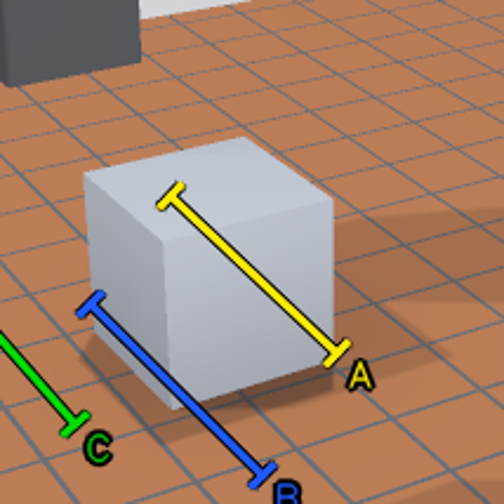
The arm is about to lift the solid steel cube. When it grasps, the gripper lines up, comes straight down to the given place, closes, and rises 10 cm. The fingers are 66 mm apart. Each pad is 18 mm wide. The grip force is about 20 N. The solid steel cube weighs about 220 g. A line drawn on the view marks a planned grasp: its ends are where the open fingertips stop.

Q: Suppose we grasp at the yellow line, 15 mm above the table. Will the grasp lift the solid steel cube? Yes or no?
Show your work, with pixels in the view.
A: Open fingertips: (170, 196) and (337, 353)
Way in: clear.
The fingers overlap it by 16 mm from their tips.
Width at the pads: 30 mm
Once gripped, the pads press on it head-on.
Weight: about 220 g
Center of mass: (209, 267), 7 mm horizontally from the middle of where it's gripped
The pads can hold that.
Answer: Yes
